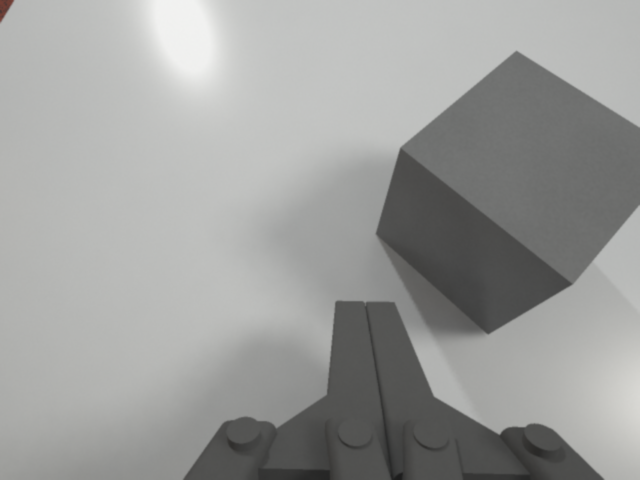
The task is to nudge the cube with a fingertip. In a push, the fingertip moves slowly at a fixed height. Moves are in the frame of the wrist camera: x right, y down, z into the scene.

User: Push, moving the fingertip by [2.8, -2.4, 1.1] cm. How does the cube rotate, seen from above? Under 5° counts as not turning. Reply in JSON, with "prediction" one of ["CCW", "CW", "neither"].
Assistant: {"prediction": "neither"}

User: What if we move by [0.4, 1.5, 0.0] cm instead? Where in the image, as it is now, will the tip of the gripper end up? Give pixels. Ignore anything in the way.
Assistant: [380, 402]
